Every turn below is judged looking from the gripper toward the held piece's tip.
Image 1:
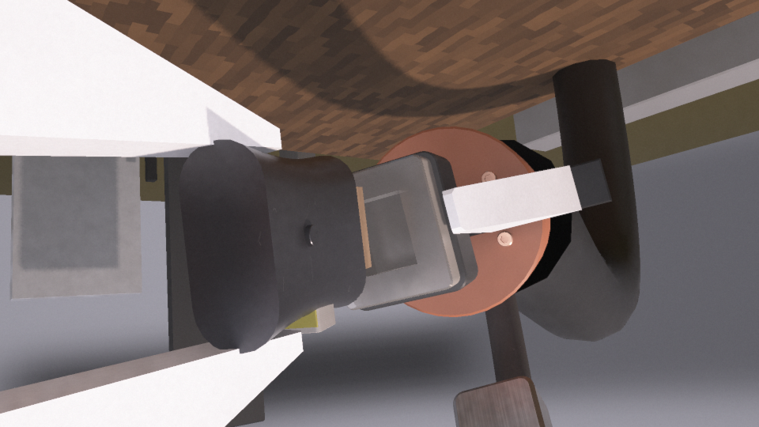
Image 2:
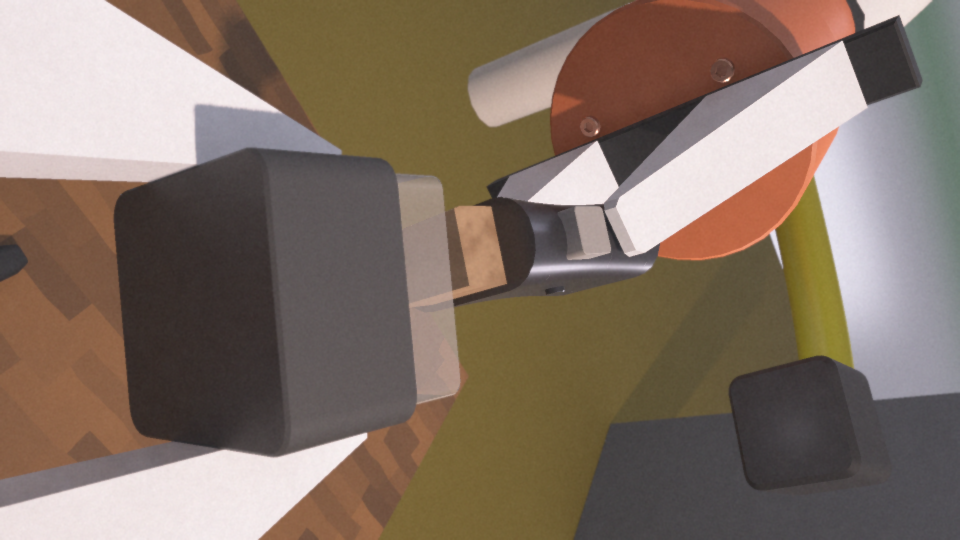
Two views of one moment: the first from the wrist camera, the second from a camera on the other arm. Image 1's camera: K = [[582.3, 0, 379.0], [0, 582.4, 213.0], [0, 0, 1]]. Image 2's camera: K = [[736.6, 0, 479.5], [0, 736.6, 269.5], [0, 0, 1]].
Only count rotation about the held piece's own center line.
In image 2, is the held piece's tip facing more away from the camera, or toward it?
toward
